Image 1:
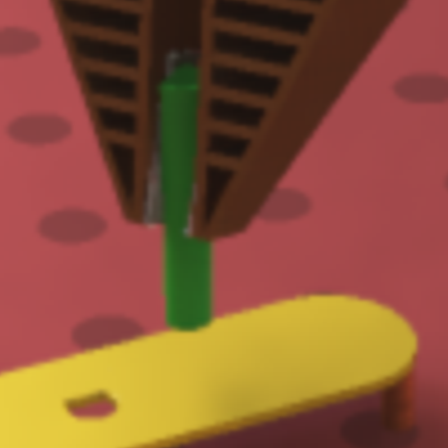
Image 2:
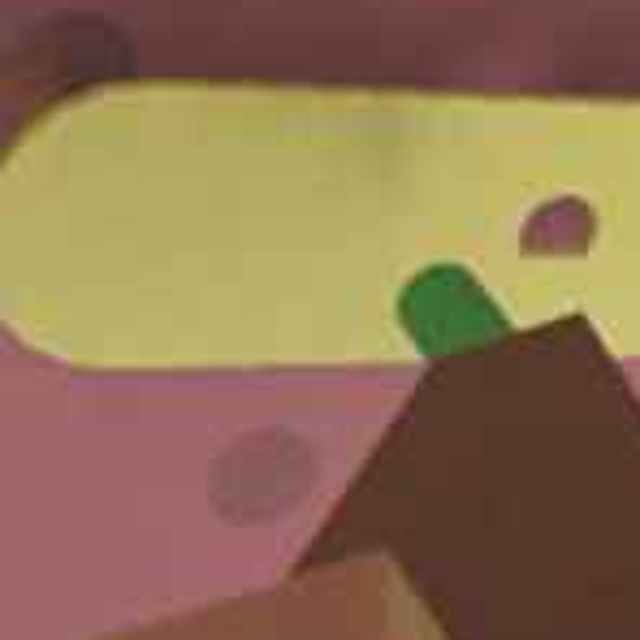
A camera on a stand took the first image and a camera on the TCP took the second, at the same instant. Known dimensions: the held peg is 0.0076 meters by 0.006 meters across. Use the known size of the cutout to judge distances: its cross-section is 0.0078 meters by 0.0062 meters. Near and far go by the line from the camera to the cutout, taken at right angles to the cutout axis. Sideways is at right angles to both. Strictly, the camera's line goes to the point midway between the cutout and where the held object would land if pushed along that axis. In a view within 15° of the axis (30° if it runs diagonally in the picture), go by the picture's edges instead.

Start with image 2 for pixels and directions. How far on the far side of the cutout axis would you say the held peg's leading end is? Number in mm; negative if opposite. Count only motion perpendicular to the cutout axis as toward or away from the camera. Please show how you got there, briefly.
Image 2: leading end at (435,298), cutout at (559,234)
Image 1: leading end at (187,319), cutout at (91,403)
Let g be the gap along the axis, d the offset away from image 2's camera, and s the offset to the right in image 2
s ≈ -12.0 mm
In image 2 it looks -2.9 mm out along the axis: 0.65 g + 0.76 d + 0.04 s = -2.9
In image 1 it looks 14.8 mm across the axis (right is positive): -0.94 d - 0.34 s = 14.8
Solving: g = 9.6 mm, d = -11.4 mm
So: -11.4
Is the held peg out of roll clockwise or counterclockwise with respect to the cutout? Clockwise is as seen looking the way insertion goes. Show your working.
Across its leading end, its midline runs from (401,319) to (469,277)
Matched to the cutout, that would run from (399,298) to (471,298)
So it's rolled about 38° counterclockwise
So: counterclockwise
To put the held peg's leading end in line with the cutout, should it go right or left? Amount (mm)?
right, 12.0 mm
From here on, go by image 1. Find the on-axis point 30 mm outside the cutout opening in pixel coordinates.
(85,230)
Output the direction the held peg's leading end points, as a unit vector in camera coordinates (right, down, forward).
[0.06, 0.90, 0.44]
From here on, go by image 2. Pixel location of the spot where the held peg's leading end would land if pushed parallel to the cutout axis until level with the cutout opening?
(394,241)
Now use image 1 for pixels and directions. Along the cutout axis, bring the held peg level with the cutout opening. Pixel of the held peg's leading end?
(188,374)
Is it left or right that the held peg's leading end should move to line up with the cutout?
left
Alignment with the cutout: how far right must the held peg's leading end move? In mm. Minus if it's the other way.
-14.7
